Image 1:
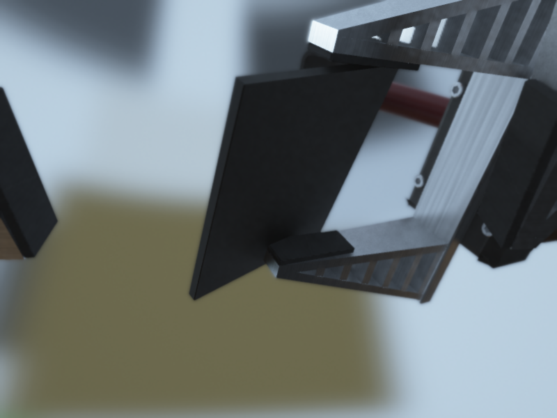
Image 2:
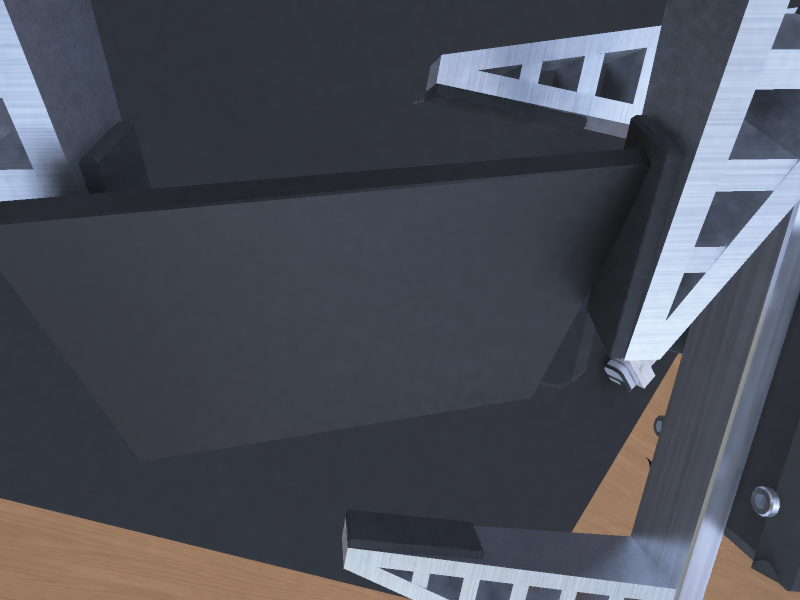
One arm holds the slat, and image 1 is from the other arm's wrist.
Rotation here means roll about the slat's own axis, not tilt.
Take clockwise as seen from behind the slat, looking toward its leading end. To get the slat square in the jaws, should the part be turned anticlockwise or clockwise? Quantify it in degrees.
clockwise, 10 degrees
